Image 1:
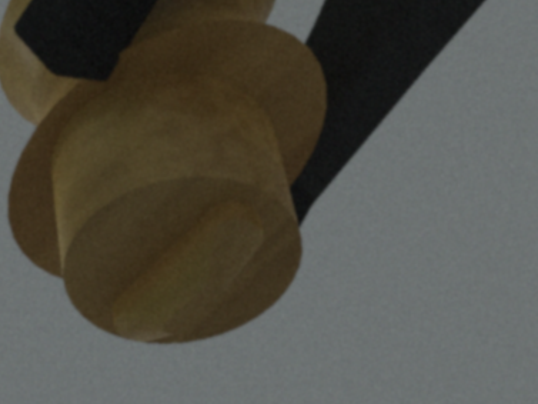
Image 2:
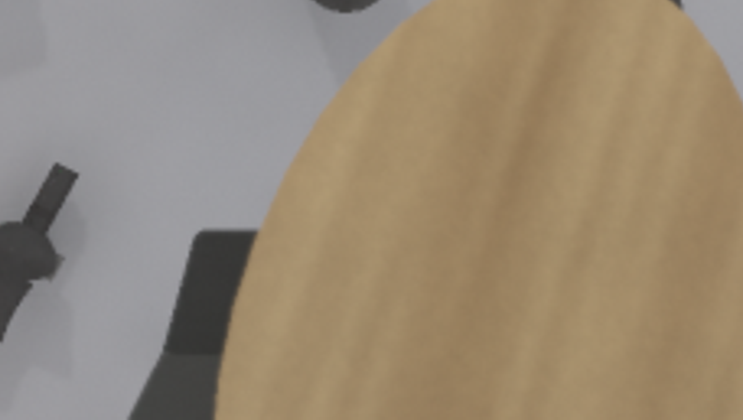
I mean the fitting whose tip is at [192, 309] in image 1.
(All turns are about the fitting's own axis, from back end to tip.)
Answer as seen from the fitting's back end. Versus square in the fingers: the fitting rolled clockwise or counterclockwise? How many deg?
19.7° clockwise
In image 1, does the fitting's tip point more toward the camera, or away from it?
toward
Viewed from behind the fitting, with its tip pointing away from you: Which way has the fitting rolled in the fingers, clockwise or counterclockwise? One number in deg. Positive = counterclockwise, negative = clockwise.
-19.7
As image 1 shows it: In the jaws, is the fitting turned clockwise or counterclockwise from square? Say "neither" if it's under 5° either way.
counterclockwise
